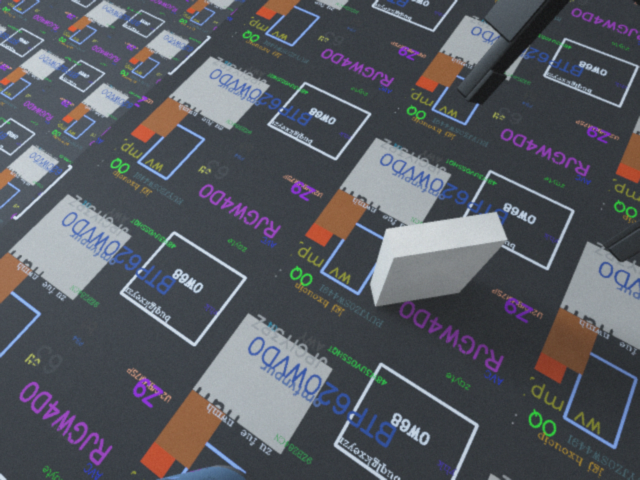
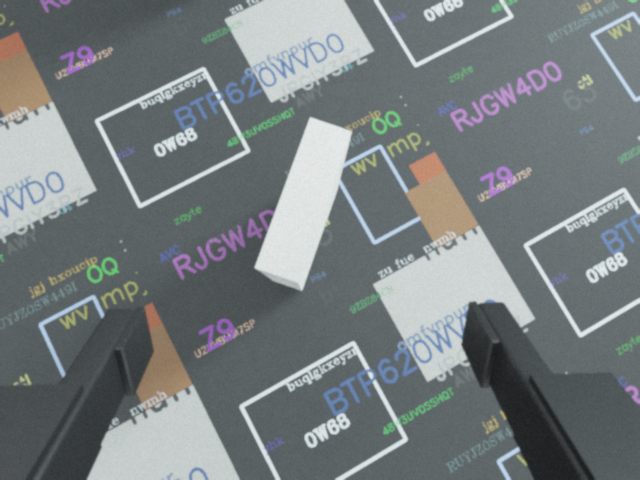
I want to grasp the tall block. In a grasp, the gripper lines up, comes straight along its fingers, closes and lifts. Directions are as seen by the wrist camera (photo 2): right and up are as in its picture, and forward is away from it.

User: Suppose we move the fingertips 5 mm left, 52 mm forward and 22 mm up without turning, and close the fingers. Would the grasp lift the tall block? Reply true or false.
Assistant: true

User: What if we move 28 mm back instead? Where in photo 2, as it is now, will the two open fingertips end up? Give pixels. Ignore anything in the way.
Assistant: [102, 354] and [503, 346]

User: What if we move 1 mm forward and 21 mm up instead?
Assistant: [151, 255] and [463, 251]

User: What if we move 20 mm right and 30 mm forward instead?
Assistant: [239, 313] and [494, 308]

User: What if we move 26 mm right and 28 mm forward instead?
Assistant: [254, 313] and [511, 308]

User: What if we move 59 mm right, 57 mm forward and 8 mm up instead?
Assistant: [346, 281] and [563, 278]

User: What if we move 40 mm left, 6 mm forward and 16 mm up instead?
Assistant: [25, 271] and [326, 267]

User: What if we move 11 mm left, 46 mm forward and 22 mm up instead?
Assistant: [165, 248] and [397, 245]
